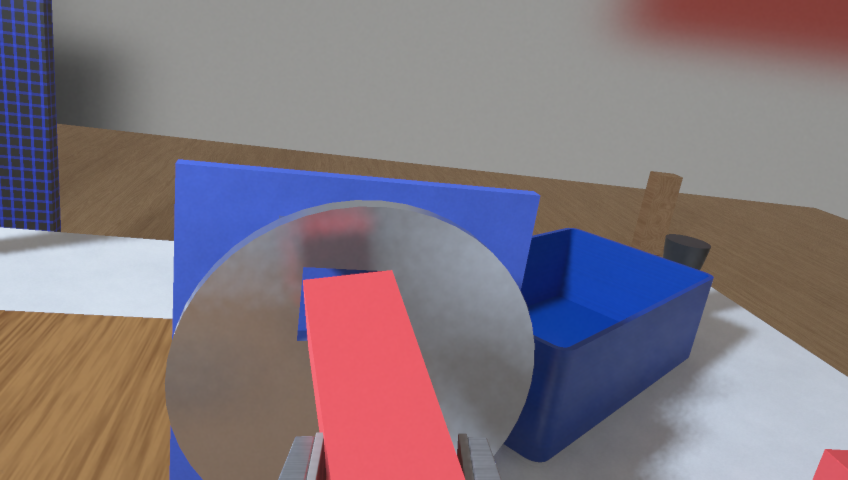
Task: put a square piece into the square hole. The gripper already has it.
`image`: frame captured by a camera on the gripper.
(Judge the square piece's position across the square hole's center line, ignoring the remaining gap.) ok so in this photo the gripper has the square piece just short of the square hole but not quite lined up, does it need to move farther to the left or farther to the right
farther to the left
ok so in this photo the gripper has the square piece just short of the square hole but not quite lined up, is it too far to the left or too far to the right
too far to the right
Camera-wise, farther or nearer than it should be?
Nearer
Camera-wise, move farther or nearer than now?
Farther
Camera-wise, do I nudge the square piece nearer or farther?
farther
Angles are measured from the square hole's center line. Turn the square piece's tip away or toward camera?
away
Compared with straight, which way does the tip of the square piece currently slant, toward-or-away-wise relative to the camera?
Toward the camera
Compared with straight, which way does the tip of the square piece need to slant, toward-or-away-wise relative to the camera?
Away from the camera
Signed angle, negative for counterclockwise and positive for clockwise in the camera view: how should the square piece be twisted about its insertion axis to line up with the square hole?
9°
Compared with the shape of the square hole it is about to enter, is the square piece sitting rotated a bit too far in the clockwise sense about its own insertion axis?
No
